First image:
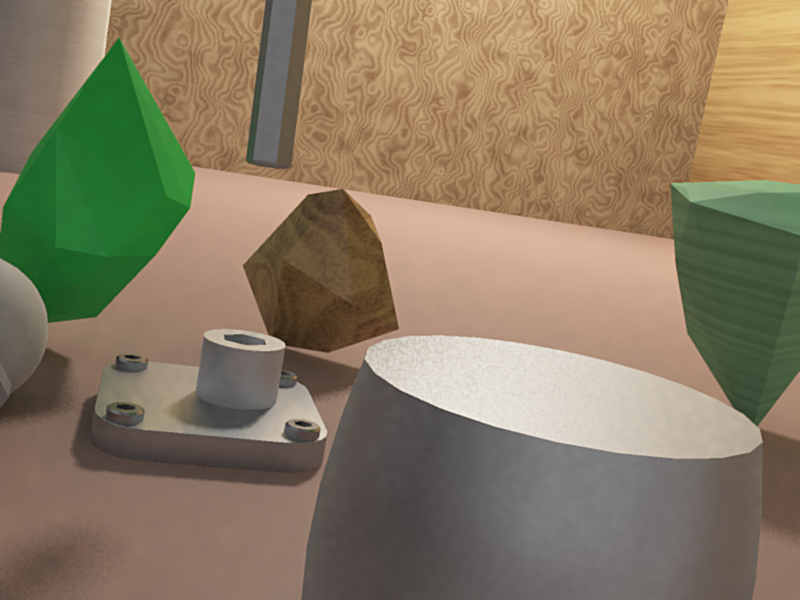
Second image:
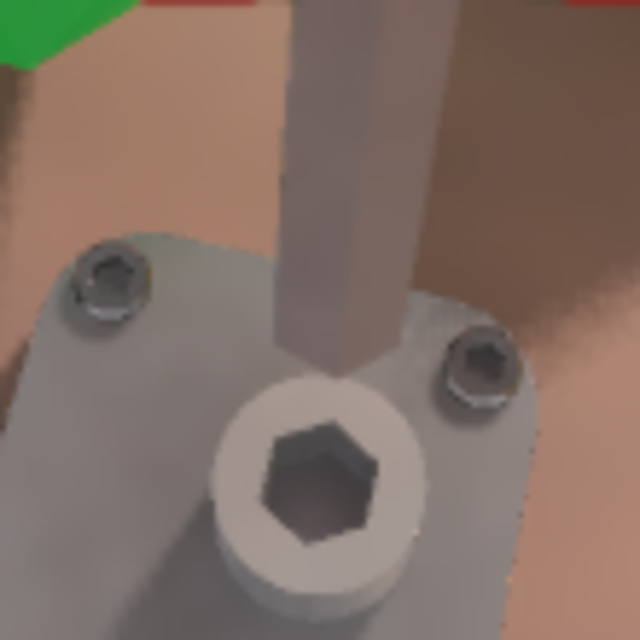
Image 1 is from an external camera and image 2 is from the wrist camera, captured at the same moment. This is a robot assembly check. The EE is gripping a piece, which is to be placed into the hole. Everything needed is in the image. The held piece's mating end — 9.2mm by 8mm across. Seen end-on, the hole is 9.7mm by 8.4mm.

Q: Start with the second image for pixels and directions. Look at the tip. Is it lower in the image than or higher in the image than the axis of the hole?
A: Higher

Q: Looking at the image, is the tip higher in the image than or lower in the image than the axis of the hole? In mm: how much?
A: 2.9 mm higher

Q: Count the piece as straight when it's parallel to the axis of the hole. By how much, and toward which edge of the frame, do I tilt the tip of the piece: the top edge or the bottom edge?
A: 8° toward the top edge

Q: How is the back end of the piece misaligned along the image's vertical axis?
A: Tilted up

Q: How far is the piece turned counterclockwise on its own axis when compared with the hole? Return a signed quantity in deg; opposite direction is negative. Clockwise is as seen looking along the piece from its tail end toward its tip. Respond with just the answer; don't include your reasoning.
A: 13

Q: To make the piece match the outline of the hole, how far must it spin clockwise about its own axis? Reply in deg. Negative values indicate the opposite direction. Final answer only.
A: 13

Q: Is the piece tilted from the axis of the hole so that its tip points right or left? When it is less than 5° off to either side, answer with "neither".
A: neither

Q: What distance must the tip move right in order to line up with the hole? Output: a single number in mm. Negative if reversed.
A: -0.4
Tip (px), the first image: [268, 166]
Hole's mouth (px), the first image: [244, 339]
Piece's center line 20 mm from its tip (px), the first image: [280, 66]
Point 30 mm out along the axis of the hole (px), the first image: [266, 193]
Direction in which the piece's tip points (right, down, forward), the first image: [-0.13, 0.99, 0.03]
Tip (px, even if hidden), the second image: [336, 315]
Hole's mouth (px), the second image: [319, 482]
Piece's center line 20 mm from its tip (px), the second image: [353, 167]
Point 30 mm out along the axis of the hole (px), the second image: [327, 381]
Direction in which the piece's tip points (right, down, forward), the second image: [-0.05, 0.61, 0.79]
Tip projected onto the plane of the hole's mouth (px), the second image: [325, 443]
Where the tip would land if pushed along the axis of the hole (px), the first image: [242, 336]

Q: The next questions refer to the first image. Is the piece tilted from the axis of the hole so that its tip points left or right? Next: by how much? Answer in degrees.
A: 1° right

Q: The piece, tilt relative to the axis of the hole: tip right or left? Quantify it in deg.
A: 1° right

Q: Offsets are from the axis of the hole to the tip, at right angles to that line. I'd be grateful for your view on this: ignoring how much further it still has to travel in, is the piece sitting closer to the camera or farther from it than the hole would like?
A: farther
